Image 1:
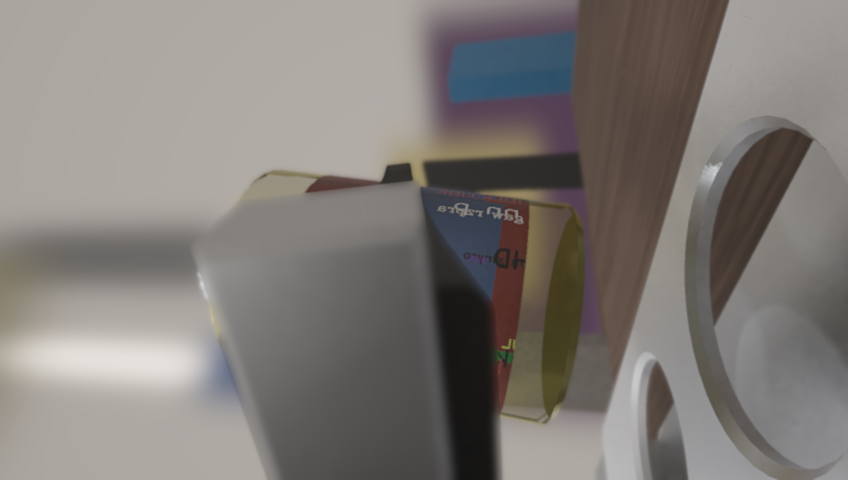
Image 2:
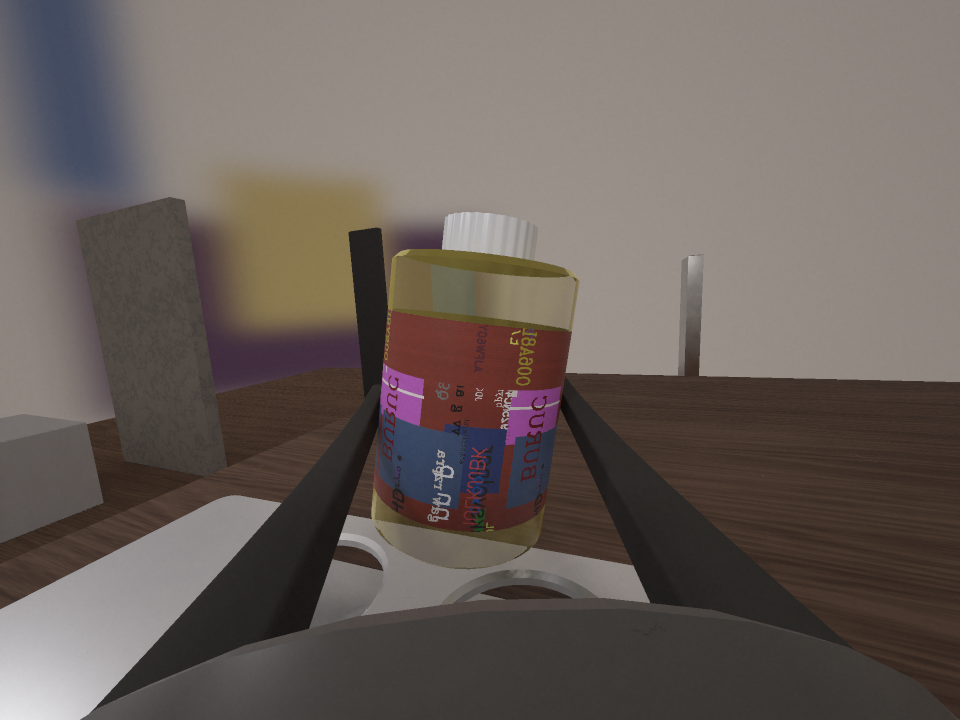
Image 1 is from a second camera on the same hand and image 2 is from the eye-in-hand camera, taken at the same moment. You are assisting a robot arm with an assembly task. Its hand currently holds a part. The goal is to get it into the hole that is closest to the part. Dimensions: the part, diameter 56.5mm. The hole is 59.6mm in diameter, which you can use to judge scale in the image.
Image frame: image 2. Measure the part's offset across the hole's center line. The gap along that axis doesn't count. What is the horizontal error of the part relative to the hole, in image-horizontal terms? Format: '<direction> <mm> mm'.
left 19.4 mm
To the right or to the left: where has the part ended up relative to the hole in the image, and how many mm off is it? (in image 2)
To the left, 19.4 mm
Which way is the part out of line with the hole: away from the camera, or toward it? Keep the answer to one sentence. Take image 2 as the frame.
It is out of line away from the camera.
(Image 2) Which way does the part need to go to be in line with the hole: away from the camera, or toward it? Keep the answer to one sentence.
It needs to go toward the camera.
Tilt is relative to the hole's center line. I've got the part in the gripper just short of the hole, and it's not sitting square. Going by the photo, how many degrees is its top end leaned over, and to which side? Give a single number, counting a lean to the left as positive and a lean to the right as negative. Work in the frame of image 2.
-10°
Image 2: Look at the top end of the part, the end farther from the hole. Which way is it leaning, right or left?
Right
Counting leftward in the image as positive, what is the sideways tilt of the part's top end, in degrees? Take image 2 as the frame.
-10°
